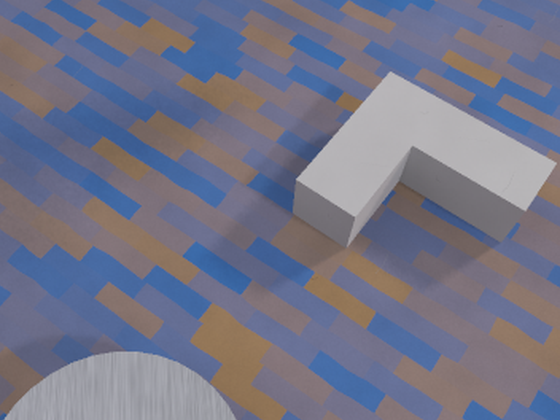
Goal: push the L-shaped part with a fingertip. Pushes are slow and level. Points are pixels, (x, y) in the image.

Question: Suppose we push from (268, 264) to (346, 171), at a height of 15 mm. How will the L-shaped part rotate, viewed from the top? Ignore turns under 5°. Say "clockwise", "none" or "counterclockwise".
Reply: clockwise
